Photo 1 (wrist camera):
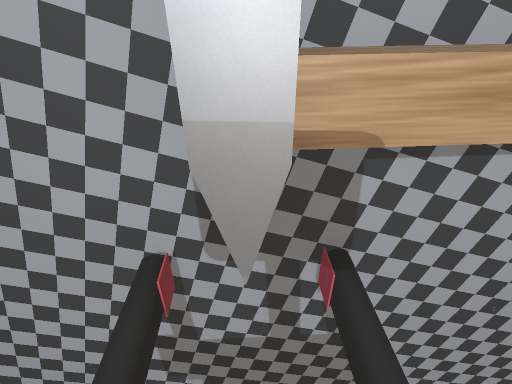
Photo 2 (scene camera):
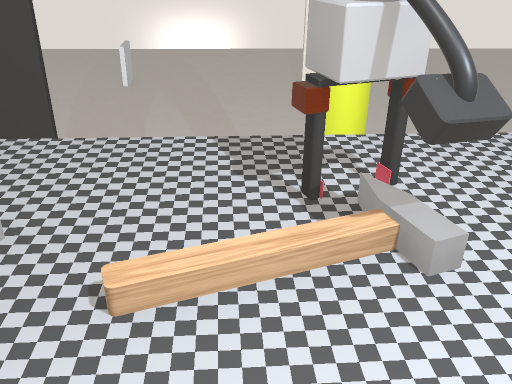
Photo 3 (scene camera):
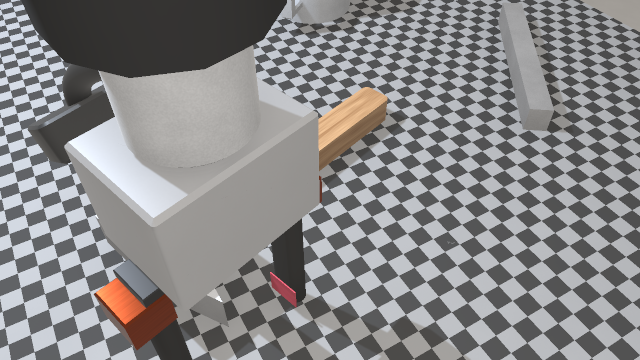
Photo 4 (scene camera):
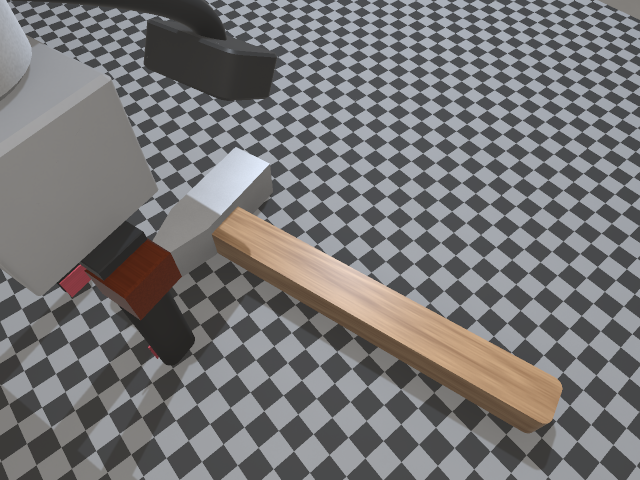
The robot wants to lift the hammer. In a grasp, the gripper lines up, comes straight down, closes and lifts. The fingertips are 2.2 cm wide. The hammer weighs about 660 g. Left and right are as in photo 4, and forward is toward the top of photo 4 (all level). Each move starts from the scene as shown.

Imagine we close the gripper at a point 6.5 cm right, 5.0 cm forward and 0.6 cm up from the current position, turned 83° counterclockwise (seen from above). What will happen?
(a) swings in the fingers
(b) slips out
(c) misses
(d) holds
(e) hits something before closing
d

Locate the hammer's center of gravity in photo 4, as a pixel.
(228, 222)

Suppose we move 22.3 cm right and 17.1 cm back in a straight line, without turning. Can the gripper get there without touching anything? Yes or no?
No

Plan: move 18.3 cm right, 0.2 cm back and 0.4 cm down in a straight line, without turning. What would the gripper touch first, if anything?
The hammer

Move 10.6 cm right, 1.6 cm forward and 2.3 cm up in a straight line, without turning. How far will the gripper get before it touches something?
About 3.9 cm
